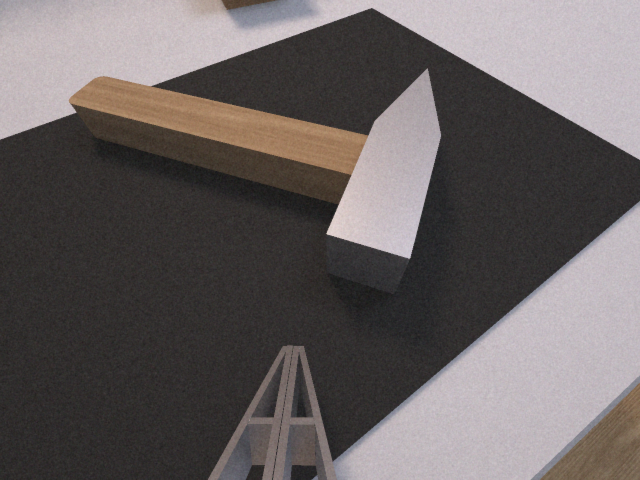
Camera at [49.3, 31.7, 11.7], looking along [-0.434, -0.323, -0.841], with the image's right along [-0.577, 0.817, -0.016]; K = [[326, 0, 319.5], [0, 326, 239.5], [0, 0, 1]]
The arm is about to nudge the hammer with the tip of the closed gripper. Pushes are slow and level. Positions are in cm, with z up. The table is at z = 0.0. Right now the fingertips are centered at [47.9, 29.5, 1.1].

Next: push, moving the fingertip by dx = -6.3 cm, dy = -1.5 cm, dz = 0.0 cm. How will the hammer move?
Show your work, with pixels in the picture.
The push goes from [293, 361] to [358, 208].
In the picture, it goes mostly up.
The center of mass is at [374, 176]. Projected to the push's height, it's at [373, 181].
The push's line passes through the center of mass.
Pushing up, through the center of mass, slides it with almost no turn.
Answer: It slides along with almost no turn.

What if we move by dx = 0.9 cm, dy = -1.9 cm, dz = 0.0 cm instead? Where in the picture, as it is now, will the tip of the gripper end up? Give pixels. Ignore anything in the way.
[229, 349]

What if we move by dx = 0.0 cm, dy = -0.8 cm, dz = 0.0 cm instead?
[274, 346]

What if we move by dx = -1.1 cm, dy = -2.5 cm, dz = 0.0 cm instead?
[258, 291]

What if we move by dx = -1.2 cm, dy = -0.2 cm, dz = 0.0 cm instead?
[310, 327]

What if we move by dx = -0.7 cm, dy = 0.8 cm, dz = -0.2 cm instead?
[325, 359]
